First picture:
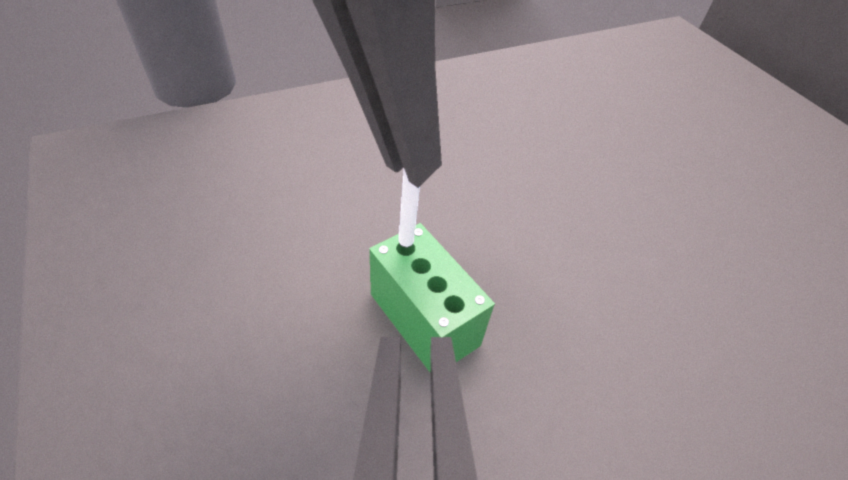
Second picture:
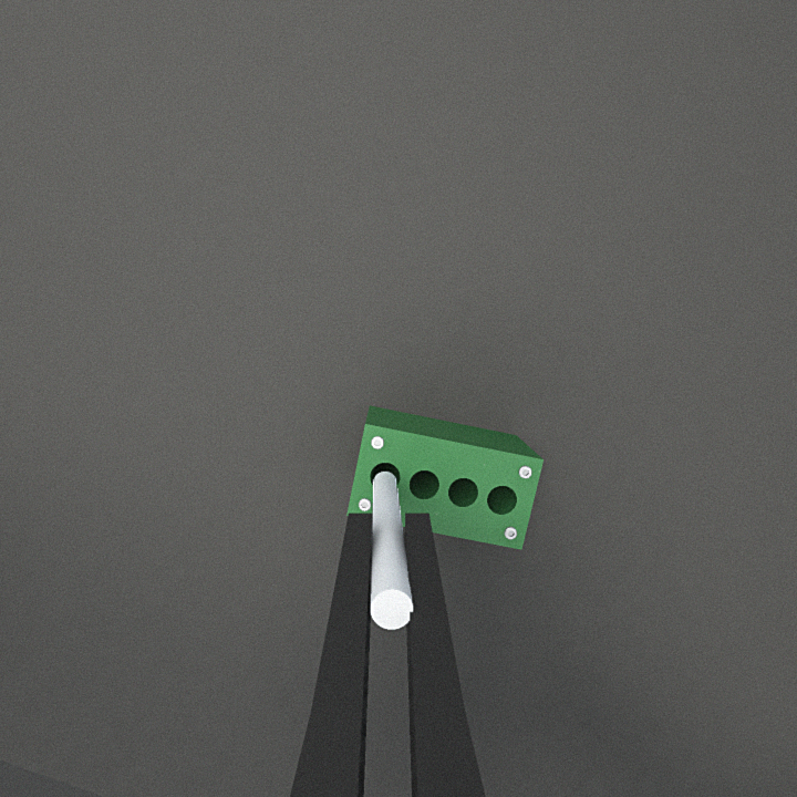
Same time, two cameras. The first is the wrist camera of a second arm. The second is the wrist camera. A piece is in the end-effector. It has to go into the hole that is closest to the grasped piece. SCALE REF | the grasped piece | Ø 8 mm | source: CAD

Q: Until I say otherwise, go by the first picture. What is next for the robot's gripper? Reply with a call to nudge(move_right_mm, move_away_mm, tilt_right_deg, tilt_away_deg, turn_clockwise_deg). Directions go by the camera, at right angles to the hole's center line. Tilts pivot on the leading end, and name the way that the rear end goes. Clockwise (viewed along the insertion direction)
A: nudge(0.1, 0.0, -1, 1, 0)
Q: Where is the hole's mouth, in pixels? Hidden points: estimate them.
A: (405, 248)
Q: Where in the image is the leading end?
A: (406, 240)
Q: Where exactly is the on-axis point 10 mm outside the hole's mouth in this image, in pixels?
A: (406, 236)
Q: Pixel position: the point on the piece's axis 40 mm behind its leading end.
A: (411, 187)
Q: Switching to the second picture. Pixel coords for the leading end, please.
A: (384, 482)
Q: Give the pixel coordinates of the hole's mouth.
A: (385, 477)
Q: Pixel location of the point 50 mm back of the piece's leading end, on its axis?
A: (387, 535)
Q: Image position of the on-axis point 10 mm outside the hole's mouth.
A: (384, 485)
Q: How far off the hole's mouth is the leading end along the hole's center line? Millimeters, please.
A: 6.2 mm
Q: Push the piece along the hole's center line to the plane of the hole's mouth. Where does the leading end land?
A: (385, 477)
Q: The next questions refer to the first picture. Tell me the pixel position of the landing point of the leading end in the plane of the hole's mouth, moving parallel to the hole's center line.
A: (405, 248)
